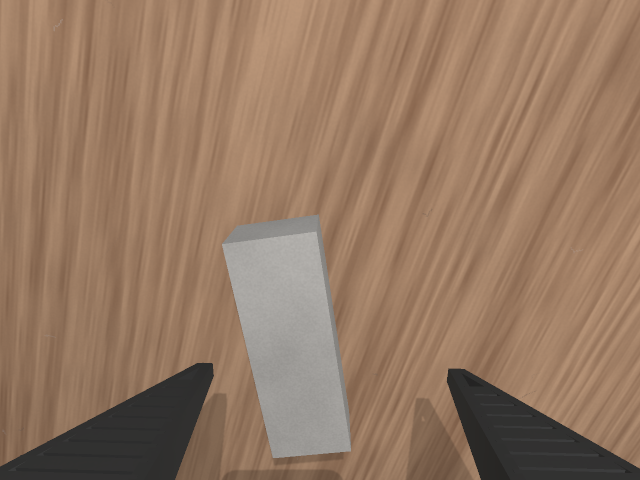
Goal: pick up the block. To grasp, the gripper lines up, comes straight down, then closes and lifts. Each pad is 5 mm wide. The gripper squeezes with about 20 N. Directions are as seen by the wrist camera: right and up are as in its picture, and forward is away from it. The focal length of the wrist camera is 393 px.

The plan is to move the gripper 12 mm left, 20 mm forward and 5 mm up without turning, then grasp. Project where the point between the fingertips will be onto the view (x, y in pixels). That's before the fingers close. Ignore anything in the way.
(294, 337)

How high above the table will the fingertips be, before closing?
9 mm

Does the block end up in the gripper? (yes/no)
yes

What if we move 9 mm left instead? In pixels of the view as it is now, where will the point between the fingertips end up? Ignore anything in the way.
(300, 372)

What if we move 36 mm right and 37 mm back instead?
(512, 433)

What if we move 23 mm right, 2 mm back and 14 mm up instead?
(410, 326)

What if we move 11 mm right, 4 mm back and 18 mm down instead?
(369, 437)

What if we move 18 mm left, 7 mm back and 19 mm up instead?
(263, 312)

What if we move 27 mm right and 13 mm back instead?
(434, 388)

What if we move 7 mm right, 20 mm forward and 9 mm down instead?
(347, 379)
